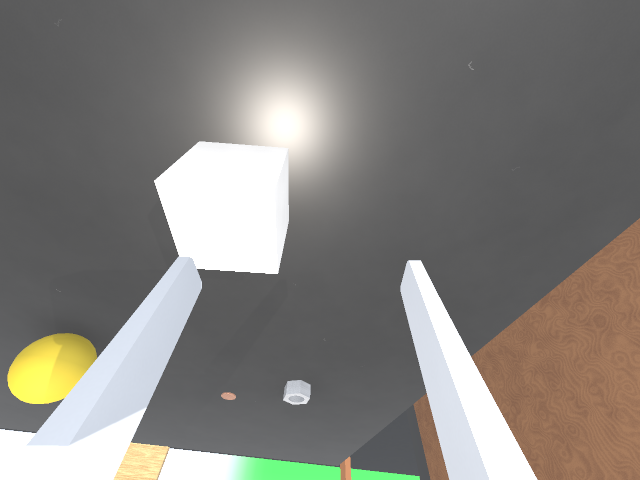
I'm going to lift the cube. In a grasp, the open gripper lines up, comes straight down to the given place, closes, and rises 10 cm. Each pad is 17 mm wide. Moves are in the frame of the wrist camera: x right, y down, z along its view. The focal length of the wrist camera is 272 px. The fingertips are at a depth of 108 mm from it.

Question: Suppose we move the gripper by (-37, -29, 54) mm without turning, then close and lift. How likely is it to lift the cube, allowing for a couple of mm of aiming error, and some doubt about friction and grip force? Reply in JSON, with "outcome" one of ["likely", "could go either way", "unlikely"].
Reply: {"outcome": "likely"}

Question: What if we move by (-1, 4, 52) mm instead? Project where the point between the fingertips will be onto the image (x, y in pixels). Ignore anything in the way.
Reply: (305, 268)
